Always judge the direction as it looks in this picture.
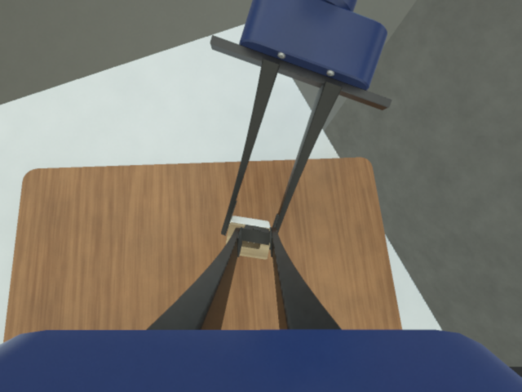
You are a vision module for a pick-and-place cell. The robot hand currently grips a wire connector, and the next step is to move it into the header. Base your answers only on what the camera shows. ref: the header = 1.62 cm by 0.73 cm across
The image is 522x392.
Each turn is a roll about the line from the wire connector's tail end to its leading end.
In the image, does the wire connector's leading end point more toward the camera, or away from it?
Away

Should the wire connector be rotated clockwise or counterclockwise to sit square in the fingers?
Counterclockwise
